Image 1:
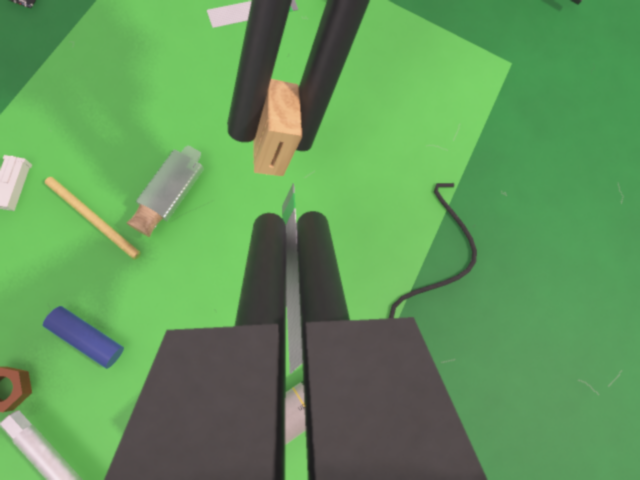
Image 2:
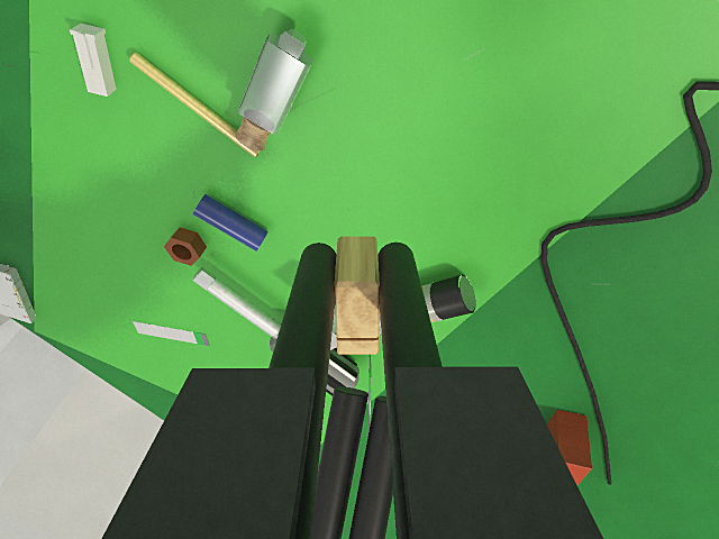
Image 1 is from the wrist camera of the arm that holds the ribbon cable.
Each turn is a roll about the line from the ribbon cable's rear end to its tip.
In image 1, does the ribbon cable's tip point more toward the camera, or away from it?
away
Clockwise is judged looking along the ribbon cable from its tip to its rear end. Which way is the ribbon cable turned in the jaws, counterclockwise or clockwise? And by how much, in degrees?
counterclockwise, 18 deg
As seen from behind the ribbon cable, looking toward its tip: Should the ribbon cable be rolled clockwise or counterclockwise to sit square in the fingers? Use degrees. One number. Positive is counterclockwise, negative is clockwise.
18
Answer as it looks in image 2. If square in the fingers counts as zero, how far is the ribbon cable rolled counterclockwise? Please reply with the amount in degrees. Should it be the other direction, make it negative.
18
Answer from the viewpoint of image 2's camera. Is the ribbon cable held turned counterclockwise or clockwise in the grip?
counterclockwise
